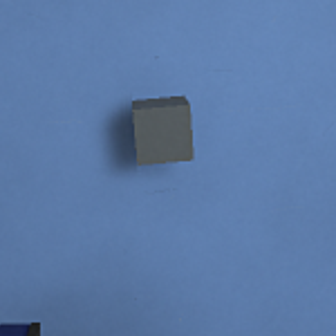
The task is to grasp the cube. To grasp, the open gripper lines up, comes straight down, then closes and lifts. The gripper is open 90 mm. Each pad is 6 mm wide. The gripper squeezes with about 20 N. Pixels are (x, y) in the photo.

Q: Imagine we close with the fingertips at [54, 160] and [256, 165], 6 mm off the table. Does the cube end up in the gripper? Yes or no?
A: No
